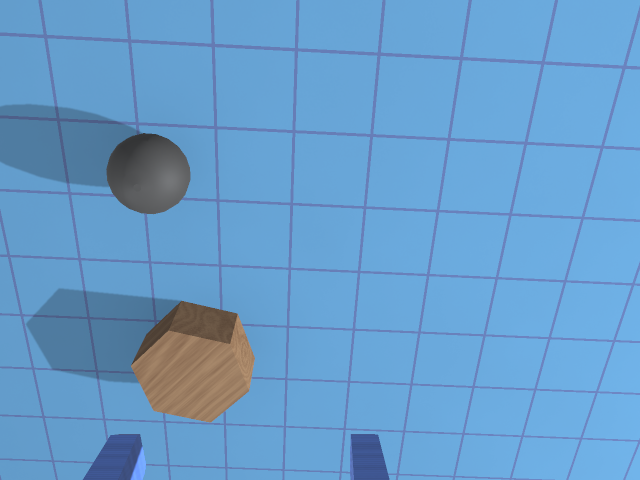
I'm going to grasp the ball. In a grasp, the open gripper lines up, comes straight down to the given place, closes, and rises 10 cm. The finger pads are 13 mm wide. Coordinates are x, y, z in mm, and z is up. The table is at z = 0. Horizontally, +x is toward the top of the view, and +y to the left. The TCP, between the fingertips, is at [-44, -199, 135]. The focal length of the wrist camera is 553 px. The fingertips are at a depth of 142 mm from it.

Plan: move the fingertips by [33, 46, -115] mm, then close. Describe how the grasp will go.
It's held firmly, and lifts cleanly.

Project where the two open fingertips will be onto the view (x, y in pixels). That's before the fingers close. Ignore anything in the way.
[102, 179] and [228, 178]
